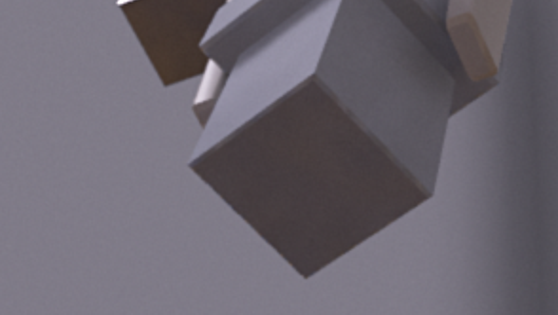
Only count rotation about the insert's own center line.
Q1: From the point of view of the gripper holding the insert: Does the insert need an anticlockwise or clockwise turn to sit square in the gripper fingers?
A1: anticlockwise

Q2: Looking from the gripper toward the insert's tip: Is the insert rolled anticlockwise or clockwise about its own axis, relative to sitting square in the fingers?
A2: clockwise

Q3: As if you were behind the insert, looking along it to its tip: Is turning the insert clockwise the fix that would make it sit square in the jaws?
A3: no
